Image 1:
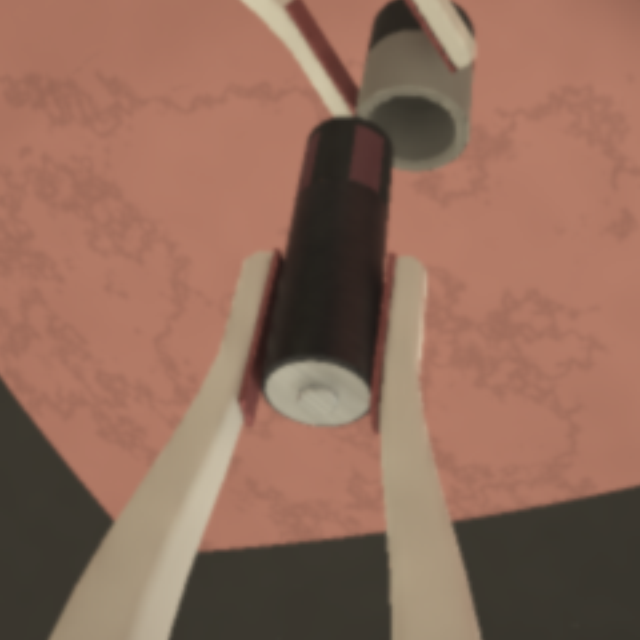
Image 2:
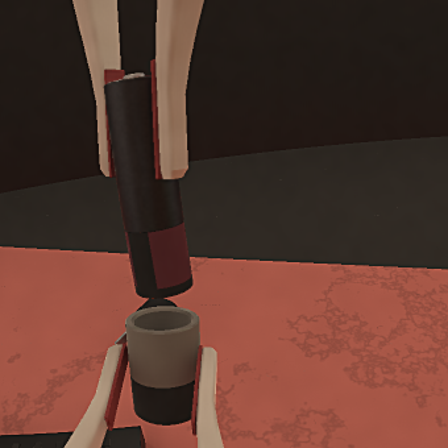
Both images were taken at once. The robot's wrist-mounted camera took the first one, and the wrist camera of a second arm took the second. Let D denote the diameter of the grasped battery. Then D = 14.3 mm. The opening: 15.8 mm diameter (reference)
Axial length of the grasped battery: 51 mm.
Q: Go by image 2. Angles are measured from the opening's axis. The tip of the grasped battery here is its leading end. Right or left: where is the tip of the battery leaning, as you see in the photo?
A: right
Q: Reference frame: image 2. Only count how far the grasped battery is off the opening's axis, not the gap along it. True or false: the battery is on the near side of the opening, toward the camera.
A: True
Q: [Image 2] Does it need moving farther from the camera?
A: Yes.
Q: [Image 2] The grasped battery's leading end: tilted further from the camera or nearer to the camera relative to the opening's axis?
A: Further
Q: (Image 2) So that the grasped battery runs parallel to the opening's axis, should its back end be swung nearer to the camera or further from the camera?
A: Further
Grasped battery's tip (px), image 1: (349, 150)
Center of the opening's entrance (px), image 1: (411, 132)
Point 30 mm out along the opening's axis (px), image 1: (396, 264)
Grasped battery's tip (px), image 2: (164, 288)
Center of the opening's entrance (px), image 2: (162, 318)
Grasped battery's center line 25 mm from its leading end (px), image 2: (148, 187)
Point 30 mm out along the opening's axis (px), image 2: (158, 209)
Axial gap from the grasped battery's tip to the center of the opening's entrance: 12 mm
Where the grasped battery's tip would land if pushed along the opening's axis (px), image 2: (167, 334)
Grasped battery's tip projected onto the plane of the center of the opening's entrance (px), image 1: (359, 100)
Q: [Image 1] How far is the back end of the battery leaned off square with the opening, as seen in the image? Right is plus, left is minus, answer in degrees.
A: 2°
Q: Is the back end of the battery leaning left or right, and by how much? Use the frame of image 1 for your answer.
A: Right, 2°
